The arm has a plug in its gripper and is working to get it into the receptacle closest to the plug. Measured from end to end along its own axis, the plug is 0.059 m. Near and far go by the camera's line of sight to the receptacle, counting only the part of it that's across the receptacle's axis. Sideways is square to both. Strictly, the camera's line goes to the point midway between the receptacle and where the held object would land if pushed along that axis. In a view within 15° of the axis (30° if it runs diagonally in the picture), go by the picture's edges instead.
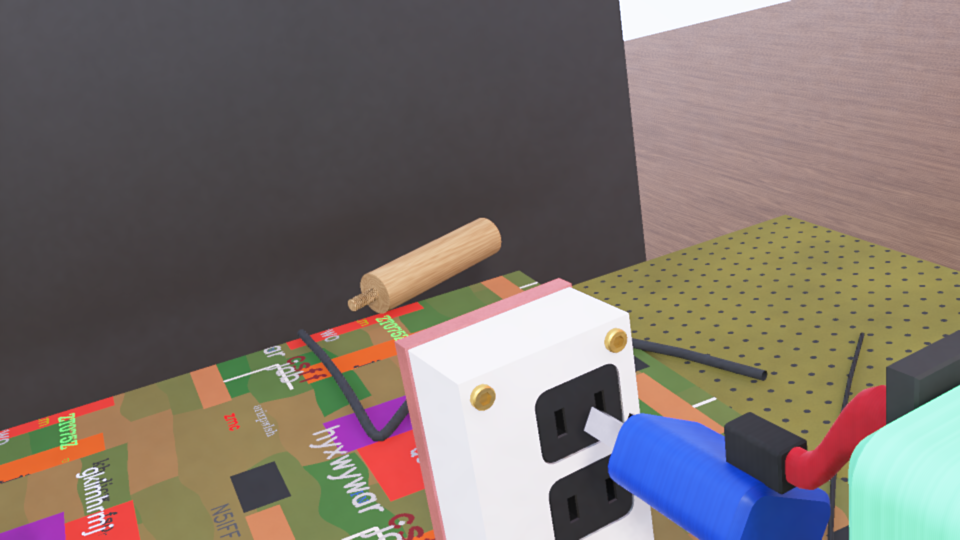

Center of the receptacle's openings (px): [580, 413]
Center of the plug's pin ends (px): [608, 421]
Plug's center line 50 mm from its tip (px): [753, 509]
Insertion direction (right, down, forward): [-0.50, -0.24, 0.83]
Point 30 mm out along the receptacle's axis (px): [655, 459]
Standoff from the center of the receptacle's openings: 10.2 mm
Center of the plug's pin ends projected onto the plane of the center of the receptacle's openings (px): [584, 406]
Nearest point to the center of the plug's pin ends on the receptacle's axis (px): [604, 428]
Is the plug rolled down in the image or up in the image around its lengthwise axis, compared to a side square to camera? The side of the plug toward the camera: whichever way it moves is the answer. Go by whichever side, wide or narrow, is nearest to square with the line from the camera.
Down
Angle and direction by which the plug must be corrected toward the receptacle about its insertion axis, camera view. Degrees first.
30° counterclockwise
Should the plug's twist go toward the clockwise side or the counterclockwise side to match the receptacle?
counterclockwise
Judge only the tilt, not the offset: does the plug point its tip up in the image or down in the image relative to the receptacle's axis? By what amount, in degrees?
0°
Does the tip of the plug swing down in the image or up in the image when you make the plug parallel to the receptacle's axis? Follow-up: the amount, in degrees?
0°
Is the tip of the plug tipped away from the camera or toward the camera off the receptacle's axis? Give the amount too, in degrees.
0°
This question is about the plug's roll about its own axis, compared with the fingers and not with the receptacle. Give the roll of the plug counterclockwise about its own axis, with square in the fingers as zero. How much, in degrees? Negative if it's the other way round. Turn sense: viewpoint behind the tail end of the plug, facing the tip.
-30
